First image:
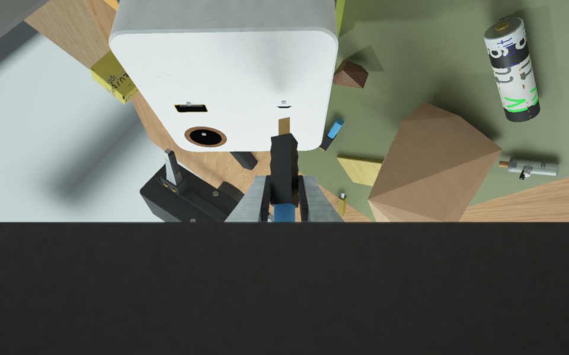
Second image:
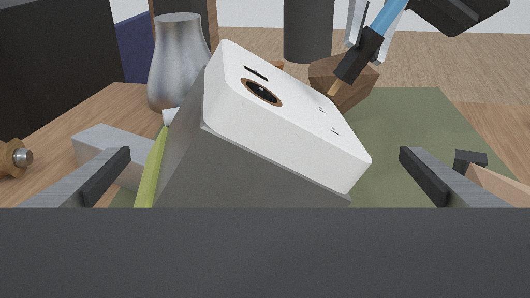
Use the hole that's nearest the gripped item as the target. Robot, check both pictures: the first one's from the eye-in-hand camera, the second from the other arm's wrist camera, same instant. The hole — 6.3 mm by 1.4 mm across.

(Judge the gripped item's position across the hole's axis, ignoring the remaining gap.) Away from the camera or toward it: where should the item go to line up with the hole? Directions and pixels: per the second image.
Toward it
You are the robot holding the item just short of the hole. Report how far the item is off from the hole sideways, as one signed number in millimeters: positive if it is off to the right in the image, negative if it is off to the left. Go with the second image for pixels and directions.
-1.4 mm
